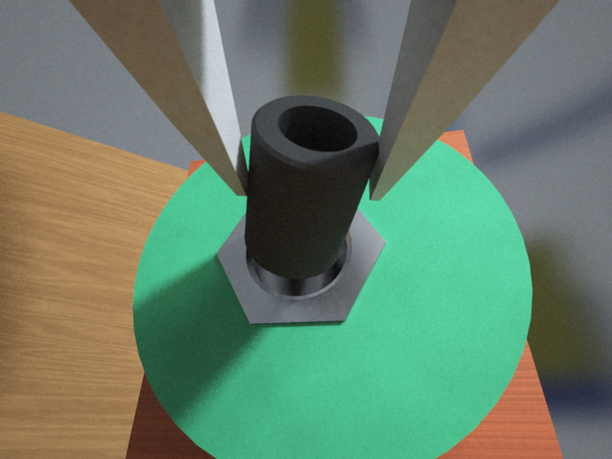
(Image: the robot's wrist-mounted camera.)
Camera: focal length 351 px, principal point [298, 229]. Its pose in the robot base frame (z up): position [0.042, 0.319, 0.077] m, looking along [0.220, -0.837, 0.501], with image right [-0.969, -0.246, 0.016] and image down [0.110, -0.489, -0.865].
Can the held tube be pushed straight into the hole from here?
No. Tilt the held tube's rear end 22 degrees to the left and 5 degrees toward the viewer, pivoting on its leading end. Then push it straight in.
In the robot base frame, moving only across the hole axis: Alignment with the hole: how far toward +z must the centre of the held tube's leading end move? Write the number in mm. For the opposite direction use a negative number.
+0.1
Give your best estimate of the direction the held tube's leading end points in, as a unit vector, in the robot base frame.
[0.38, -0.90, -0.20]
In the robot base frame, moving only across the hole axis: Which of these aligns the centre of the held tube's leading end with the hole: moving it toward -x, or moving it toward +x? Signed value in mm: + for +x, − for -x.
-0.2
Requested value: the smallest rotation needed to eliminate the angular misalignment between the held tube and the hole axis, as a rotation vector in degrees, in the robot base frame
[-12, -1, -19]
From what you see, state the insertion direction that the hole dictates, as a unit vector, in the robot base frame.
[0.07, -1.00, 0.00]
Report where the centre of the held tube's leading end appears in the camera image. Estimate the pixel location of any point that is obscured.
[293, 238]
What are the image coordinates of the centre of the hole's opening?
[297, 247]
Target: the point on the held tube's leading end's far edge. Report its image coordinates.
[278, 204]
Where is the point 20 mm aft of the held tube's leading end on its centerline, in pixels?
[301, 199]
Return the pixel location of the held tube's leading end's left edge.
[245, 245]
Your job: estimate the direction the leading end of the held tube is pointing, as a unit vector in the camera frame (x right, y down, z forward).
[-0.15, 0.66, 0.74]
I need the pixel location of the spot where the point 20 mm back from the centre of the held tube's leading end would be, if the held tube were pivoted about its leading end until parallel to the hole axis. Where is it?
[281, 208]
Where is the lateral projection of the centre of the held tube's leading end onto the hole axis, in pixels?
[293, 237]
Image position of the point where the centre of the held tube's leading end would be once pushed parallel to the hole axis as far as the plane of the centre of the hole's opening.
[297, 247]
